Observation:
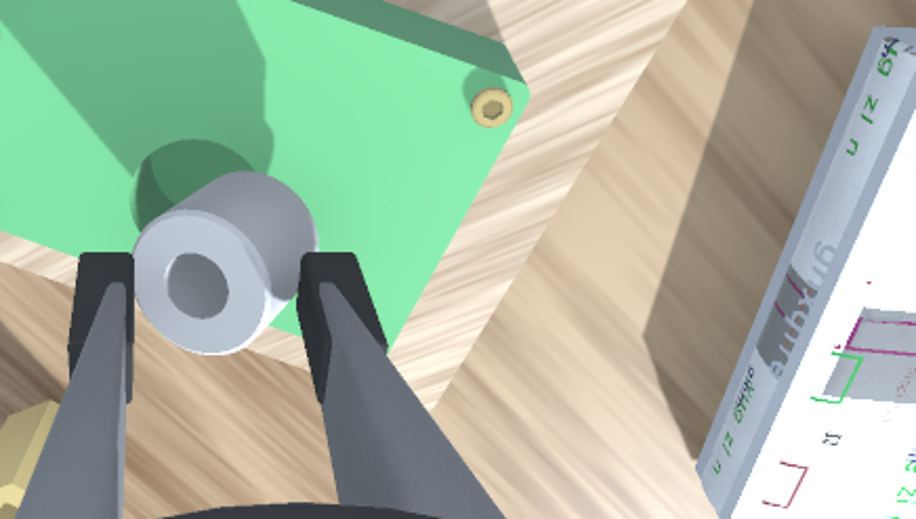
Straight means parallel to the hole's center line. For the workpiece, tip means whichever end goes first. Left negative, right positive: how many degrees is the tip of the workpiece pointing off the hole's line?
18°
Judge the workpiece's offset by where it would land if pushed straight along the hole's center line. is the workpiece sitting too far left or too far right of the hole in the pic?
too far right
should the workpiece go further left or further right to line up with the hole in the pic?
further left
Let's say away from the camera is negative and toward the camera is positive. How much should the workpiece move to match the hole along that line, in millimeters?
+2 mm
